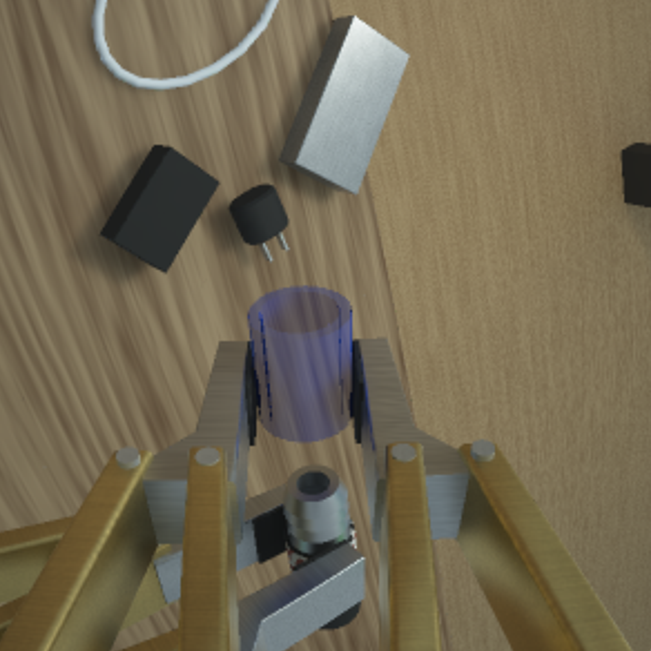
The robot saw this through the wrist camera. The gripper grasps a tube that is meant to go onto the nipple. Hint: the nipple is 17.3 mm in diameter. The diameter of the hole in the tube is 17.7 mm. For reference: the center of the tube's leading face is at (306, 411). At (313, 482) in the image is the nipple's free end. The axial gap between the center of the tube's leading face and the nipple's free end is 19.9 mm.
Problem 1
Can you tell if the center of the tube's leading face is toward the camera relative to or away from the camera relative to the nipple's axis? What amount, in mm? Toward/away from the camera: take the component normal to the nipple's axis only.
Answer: away, 4.8 mm
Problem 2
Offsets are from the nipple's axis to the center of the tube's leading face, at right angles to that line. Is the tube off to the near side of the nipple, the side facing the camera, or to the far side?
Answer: far
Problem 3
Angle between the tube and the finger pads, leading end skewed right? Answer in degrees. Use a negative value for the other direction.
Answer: 2
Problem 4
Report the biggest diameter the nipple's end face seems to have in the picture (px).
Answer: 52 px
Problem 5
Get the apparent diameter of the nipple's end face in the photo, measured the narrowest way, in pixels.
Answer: 37 px
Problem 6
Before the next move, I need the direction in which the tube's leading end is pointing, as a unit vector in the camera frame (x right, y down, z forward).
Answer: [0.05, 0.86, 0.50]
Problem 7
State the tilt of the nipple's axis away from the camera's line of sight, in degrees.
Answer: 45°
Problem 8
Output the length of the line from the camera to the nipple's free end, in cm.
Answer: 17.9 cm
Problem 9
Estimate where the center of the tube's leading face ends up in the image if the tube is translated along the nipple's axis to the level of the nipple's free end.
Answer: (313, 469)
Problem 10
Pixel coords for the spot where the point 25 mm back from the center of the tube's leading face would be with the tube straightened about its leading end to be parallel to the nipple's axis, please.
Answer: (295, 325)
